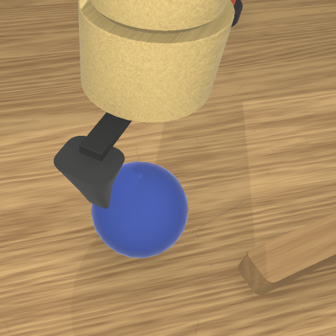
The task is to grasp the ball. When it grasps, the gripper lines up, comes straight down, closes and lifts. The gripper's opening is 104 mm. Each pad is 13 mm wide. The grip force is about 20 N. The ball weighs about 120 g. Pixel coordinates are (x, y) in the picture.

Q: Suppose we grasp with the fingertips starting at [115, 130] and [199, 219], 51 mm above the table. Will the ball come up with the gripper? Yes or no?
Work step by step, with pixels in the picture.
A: Way in: clear.
The fingers overlap it by 17 mm from their tips.
They meet a corner or a slope.
That's too steep for friction to hold.
Answer: No
